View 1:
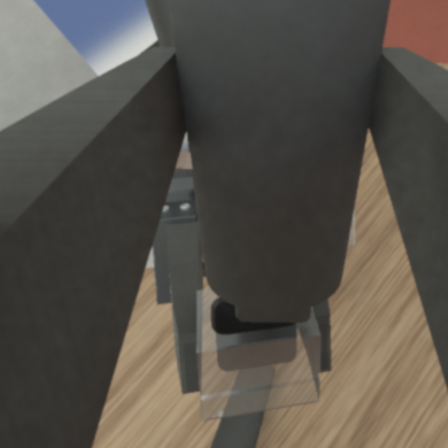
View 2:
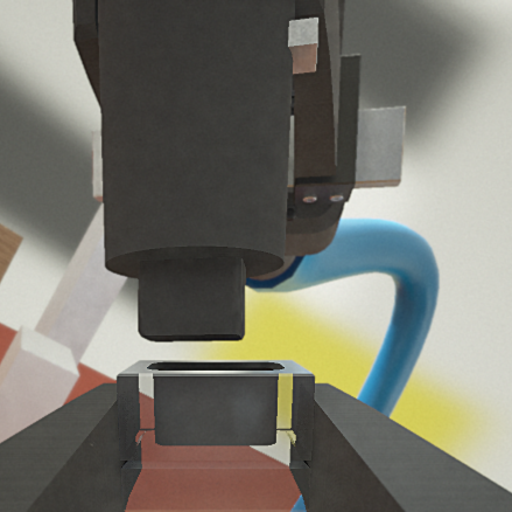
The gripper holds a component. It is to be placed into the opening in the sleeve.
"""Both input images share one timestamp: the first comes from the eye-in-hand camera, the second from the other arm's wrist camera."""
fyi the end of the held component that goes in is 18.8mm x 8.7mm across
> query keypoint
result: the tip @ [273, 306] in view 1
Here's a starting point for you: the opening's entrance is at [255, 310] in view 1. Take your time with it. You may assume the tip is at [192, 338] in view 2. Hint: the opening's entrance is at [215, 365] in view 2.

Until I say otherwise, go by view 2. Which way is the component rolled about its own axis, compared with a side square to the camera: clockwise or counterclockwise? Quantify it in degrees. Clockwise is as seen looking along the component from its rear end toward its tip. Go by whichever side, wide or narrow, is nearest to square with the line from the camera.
clockwise, 12°
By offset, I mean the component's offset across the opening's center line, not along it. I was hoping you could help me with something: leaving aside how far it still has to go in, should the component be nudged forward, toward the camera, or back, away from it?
forward
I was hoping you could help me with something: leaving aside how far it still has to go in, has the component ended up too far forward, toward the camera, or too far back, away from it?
back
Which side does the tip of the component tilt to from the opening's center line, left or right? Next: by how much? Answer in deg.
left, 1°
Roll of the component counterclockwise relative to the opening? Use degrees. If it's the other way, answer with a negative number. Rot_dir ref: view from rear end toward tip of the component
-9
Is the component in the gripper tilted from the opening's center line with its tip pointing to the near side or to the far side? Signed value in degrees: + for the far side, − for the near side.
-12
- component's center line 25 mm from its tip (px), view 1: [274, 237]
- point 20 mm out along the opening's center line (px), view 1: [253, 246]
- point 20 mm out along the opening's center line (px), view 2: [215, 244]
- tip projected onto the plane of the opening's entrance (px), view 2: [192, 363]
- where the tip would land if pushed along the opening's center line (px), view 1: [273, 320]
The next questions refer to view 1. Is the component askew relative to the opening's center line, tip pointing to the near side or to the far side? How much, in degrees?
far side, 12°
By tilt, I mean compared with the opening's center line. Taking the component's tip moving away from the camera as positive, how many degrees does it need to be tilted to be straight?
-12°
